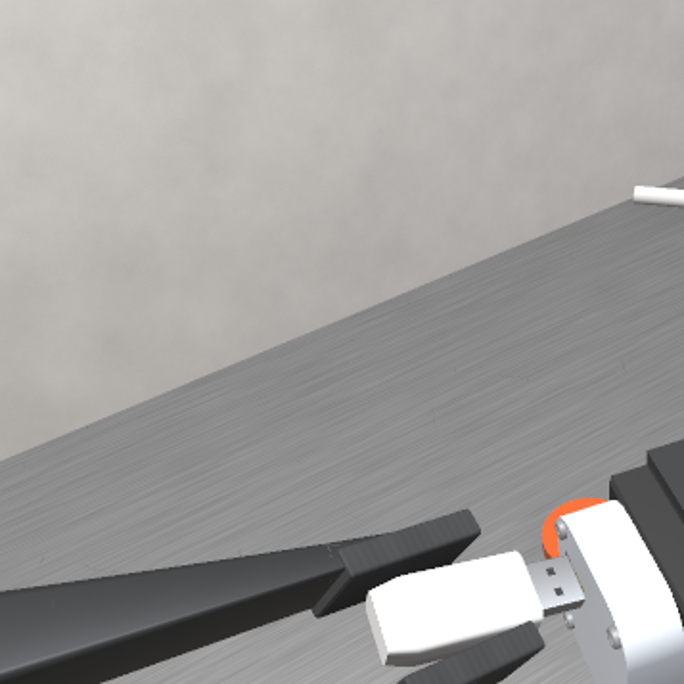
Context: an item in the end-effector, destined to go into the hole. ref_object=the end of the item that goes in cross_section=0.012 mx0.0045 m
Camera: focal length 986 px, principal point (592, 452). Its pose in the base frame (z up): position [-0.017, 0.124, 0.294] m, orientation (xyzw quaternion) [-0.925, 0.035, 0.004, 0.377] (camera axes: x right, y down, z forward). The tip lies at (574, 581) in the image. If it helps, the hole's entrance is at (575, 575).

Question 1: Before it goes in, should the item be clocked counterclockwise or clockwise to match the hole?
counterclockwise
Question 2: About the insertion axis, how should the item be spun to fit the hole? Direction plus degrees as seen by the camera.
CCW 14°
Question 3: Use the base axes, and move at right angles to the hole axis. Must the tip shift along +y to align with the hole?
yes
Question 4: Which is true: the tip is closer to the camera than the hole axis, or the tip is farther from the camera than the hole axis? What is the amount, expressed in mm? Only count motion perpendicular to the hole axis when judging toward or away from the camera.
Unclear from this view: somewhere between 8 mm closer and 3 mm farther. A closer look or another angle would help.
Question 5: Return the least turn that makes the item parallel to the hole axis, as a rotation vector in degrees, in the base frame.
[4, -13, -4]
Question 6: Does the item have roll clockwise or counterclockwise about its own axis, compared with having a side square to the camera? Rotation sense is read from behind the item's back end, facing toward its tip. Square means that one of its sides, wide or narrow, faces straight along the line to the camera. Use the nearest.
counterclockwise
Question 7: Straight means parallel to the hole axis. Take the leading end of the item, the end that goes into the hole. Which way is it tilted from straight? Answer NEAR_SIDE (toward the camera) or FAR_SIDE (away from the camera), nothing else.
FAR_SIDE
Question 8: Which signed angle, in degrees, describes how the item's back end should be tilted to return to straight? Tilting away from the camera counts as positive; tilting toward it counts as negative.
+13°
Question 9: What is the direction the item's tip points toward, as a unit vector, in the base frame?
[0.90, 0.37, -0.24]
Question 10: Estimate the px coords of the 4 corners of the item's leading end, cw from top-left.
(567, 554), (586, 599), (581, 608), (562, 563)
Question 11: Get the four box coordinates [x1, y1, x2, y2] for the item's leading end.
[562, 554, 586, 608]
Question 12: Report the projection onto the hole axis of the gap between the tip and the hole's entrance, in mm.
1
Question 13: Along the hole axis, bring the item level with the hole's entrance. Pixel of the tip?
(580, 578)
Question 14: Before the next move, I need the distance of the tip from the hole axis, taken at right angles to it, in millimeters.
5
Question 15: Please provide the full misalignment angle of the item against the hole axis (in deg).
14
